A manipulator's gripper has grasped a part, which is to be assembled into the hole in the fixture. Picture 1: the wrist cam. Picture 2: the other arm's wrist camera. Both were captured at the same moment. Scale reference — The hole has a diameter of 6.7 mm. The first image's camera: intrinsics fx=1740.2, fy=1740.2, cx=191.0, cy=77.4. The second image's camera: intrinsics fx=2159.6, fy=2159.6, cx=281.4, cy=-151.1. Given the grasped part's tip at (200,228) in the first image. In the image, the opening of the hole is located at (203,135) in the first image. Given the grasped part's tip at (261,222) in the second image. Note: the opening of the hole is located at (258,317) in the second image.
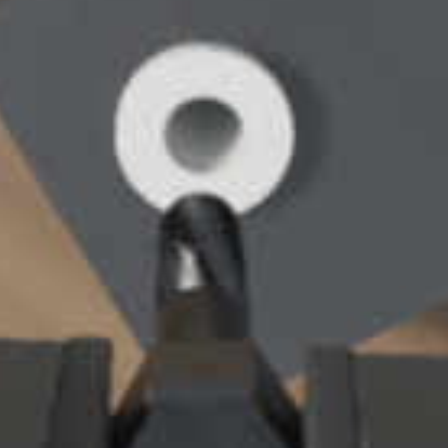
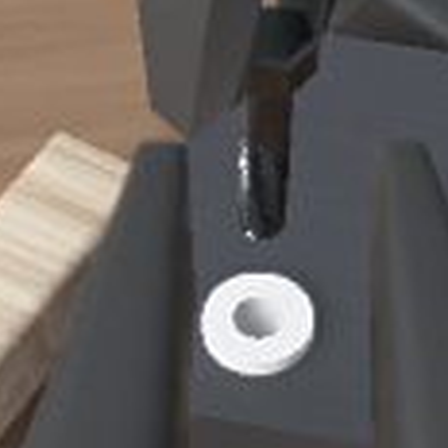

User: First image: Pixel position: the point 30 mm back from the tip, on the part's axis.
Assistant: (206,438)
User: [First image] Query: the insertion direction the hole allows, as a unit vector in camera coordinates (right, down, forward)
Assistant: [0.02, -0.26, 0.96]
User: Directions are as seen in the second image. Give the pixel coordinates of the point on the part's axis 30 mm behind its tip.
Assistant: (271,53)
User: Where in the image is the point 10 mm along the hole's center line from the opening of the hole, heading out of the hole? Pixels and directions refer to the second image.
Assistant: (258,268)
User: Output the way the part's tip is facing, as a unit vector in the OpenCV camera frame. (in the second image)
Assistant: [-0.04, 0.75, 0.66]
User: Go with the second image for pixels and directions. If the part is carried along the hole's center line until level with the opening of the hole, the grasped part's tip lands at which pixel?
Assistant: (261,320)
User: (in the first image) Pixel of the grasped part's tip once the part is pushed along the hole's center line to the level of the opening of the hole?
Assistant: (203,143)
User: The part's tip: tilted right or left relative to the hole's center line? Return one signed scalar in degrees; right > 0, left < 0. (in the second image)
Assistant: -2
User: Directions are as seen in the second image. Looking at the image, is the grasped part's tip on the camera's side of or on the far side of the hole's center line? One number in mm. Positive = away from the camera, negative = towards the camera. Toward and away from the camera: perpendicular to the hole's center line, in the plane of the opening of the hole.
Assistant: -0.5
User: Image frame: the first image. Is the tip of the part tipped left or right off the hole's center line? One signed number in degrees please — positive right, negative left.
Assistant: -1
